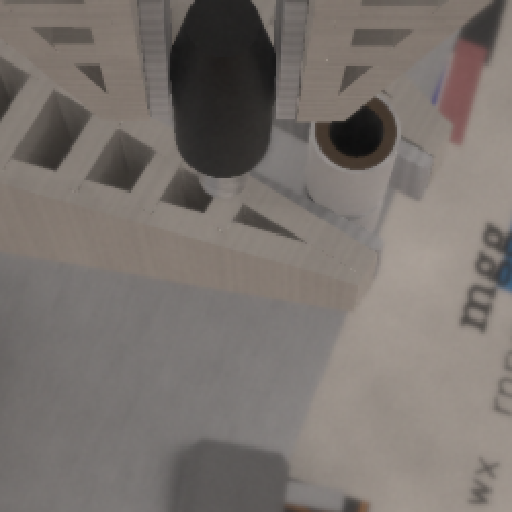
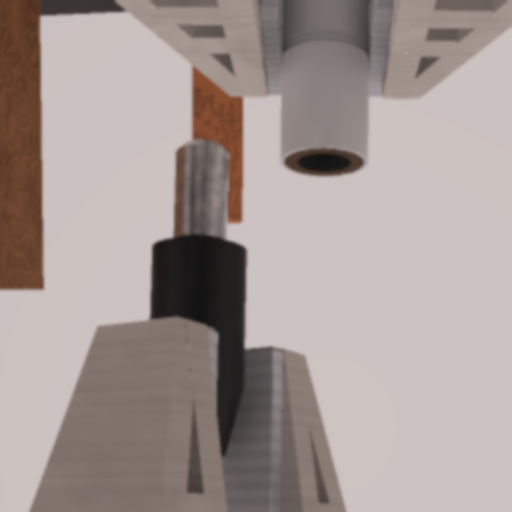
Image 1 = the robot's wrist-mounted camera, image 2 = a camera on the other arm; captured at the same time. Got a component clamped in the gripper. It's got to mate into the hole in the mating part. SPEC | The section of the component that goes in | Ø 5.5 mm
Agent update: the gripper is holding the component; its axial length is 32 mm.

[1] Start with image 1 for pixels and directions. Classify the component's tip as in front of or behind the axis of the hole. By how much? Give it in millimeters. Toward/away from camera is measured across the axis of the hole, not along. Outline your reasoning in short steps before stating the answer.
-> Image 1: leading end at (223, 177), hole at (356, 131)
Image 2: leading end at (202, 146), hole at (324, 162)
Let g be the gap along the axis, d the offset away from image 1's camera, and s the offset to the right in image 1
s ≈ -13.8 mm
In image 1 it looks -7.4 mm out along the axis: 0.43 g + 0.9 d + 0.09 s = -7.4
In image 2 it looks -1.5 mm out along the axis: 0.94 g - 0.14 d + 0.31 s = -1.5
Solving: g = 1.8 mm, d = -7.7 mm
Answer: in front, 7.7 mm
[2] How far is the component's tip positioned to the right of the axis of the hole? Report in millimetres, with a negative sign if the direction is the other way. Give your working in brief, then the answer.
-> Leading end at (223, 177), hole at (356, 131)
Gap along the axis ≈ 1.8 mm
Pushed straight in, it lands at (223, 183)
Its miss has a component of 126.4 px to the left
Scale that way ≈ 9.14 px/mm
Offset = 126.4 / 9.14 = 13.8 mm
Answer: -13.8
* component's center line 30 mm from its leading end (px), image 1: (223, 36)
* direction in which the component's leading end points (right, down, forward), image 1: [-0.01, 0.15, 0.99]
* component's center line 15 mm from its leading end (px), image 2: (198, 287)
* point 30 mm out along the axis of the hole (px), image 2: (320, 426)
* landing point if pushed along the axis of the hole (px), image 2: (202, 129)
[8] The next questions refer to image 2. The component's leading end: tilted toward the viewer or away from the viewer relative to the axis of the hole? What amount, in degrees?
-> 0°
